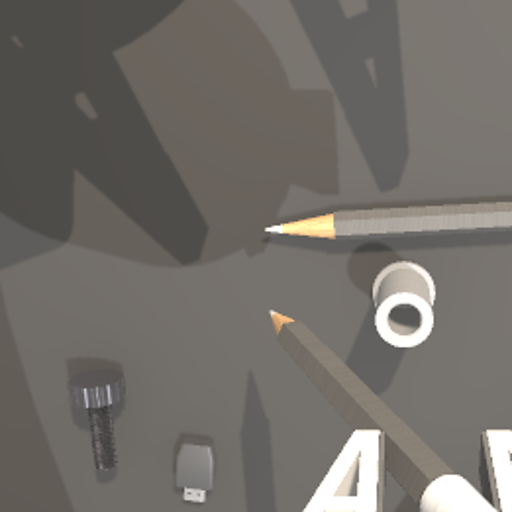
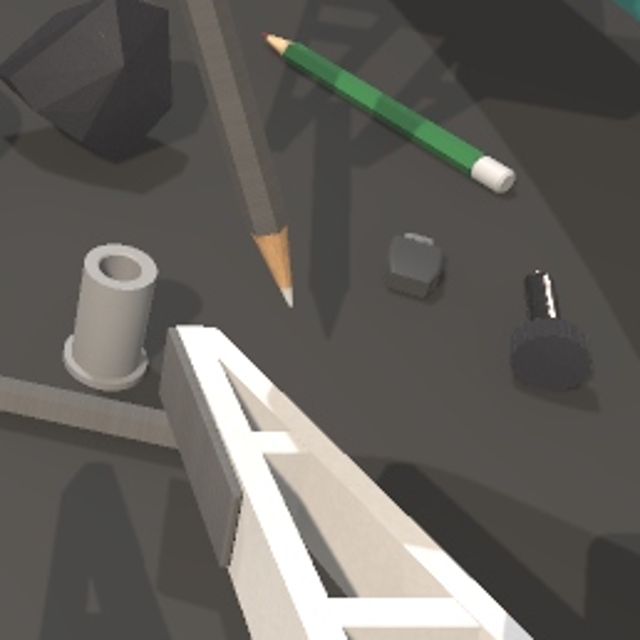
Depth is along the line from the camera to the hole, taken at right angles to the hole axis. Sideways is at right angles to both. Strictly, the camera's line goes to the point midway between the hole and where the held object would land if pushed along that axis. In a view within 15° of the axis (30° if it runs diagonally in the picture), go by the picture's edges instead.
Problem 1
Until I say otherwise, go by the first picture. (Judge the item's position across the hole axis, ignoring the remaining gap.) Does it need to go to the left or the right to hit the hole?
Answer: right

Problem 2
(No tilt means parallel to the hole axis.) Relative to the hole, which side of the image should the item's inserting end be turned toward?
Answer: Right

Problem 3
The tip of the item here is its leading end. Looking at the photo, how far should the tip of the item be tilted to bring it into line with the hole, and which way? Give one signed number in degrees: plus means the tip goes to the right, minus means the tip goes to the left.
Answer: 23°

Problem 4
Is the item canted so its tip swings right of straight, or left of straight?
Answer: Left
